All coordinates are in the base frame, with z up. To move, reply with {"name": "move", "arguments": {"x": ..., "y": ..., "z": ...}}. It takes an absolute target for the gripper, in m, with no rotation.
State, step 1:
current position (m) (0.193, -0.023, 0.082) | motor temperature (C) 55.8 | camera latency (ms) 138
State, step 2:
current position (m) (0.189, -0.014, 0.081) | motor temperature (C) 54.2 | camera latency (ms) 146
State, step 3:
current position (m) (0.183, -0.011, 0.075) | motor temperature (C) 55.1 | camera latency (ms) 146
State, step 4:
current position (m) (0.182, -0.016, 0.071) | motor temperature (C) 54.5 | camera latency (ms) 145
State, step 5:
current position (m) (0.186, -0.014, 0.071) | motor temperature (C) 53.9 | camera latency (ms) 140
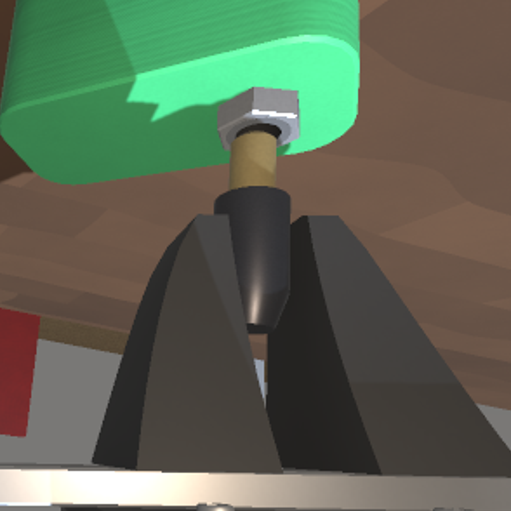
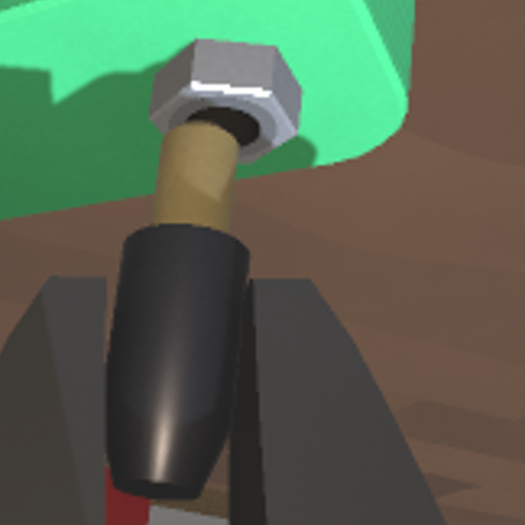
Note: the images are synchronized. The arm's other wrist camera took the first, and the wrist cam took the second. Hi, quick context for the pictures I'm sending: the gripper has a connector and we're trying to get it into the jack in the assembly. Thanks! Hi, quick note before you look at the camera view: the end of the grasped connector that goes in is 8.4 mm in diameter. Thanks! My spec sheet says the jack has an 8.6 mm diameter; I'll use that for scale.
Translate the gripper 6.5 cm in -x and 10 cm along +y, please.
{"name": "move", "arguments": {"x": 0.121, "y": 0.086, "z": 0.071}}

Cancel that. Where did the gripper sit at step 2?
(0.189, -0.014, 0.081)

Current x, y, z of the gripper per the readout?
(0.186, -0.014, 0.071)

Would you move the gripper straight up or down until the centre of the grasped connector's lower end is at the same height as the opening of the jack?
{"name": "move", "arguments": {"x": 0.186, "y": -0.014, "z": 0.068}}

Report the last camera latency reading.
140 ms
